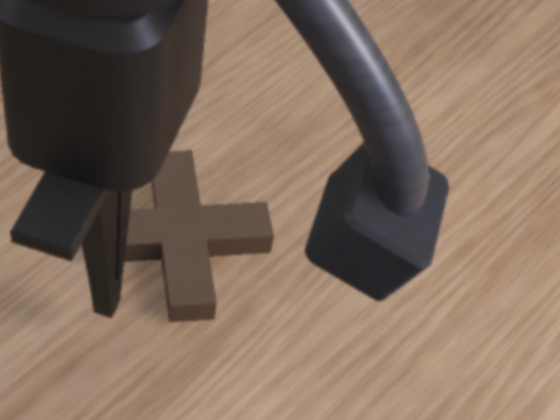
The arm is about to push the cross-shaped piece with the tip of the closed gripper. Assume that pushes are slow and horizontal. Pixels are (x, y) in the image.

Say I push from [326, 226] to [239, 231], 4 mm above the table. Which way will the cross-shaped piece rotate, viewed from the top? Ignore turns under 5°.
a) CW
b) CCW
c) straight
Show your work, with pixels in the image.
In the image, it goes mostly left.
The center of mass is at [181, 232].
The push's line passes through the center of mass.
Pushing left, through the center of mass, slides it with almost no turn.
Answer: c
